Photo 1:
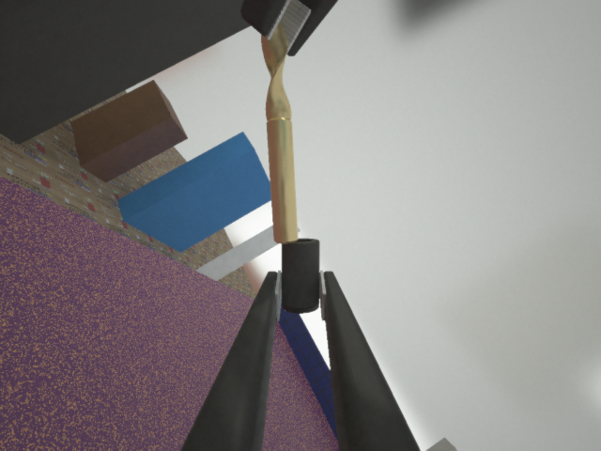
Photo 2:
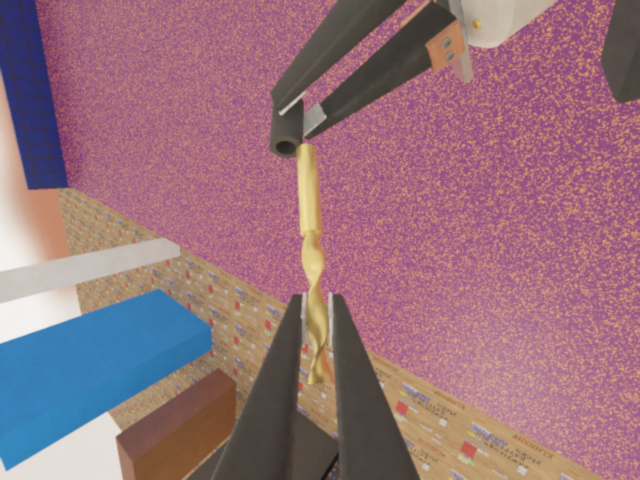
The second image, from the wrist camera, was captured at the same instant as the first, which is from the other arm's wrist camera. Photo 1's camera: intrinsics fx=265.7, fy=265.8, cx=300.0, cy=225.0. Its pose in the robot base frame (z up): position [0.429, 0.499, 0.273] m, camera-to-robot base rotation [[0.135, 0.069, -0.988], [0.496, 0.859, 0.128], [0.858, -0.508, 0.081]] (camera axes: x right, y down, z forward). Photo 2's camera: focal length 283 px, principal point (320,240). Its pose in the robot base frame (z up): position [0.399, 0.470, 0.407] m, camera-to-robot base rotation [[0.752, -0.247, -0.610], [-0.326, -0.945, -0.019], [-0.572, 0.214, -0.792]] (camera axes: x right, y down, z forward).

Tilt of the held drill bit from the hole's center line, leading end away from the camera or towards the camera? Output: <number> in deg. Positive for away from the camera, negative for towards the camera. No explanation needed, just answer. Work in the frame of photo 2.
0
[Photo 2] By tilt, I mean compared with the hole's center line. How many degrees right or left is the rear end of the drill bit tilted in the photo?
4° right.
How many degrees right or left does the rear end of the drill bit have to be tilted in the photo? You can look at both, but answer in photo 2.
4° left.
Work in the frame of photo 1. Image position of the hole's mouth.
(300,240)
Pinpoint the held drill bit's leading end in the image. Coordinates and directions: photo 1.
(286,241)
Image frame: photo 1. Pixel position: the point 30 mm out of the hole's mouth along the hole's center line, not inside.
(300,178)
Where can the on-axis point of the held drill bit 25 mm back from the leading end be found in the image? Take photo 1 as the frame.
(282,186)
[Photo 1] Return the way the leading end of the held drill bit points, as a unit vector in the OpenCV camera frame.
[0.05, 0.99, 0.13]
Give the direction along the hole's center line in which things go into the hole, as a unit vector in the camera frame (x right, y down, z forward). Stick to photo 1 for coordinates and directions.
[0.00, 1.00, 0.07]
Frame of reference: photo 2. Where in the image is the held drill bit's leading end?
(306,148)
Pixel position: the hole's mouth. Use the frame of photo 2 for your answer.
(285,147)
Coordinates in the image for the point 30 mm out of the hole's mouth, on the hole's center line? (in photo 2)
(283,193)
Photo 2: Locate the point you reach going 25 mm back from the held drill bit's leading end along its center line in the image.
(308,186)
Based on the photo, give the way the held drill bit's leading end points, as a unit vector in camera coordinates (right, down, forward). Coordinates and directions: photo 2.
[-0.07, -0.93, 0.37]
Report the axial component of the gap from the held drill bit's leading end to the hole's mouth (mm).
0.5
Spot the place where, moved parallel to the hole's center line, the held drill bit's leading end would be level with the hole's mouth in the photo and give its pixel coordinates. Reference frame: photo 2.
(306,148)
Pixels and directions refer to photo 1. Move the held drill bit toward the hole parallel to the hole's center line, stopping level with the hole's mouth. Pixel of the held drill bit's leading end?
(286,242)
